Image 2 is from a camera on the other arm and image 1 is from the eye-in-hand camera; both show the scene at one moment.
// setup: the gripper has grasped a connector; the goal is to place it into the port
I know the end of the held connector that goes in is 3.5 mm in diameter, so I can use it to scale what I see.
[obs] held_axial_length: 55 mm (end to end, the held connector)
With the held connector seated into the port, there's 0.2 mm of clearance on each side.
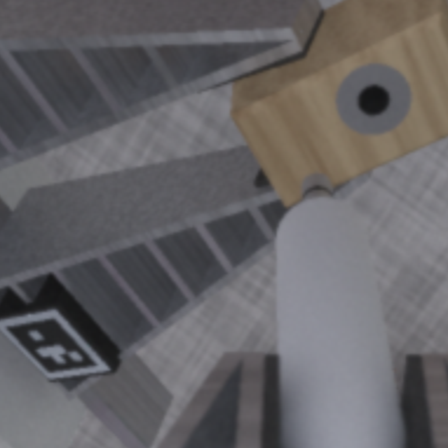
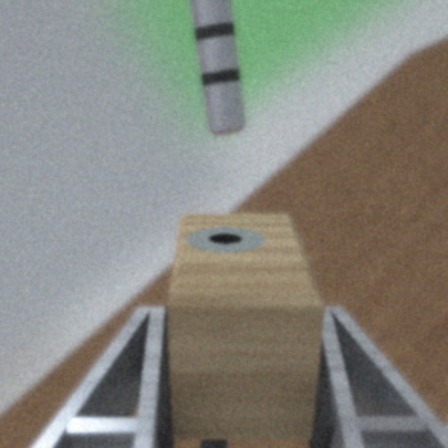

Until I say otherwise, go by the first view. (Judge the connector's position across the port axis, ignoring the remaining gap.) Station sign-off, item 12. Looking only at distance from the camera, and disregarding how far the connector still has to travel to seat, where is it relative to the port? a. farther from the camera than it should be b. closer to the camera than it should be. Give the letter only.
a

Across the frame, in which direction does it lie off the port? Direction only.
left

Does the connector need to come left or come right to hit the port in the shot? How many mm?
Right, 7 mm

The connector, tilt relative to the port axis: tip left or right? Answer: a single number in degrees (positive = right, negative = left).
-3

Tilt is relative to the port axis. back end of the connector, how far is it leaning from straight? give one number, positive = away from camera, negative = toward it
-10°
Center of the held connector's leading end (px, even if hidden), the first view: (316, 186)
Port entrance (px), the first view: (373, 100)
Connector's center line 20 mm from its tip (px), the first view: (324, 269)
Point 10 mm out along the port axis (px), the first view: (378, 146)
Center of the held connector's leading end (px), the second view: (228, 133)
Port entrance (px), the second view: (225, 239)
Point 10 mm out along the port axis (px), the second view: (226, 145)
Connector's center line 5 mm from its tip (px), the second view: (220, 73)
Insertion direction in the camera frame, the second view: [-0.01, 0.85, 0.53]
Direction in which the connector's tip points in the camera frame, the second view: [0.14, 0.89, 0.43]
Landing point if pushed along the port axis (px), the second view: (226, 263)
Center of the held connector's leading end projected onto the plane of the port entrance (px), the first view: (315, 127)

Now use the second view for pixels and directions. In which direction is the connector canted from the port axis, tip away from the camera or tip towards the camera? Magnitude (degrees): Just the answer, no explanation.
6° towards

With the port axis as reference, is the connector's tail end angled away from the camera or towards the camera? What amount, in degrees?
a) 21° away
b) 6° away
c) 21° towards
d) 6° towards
b
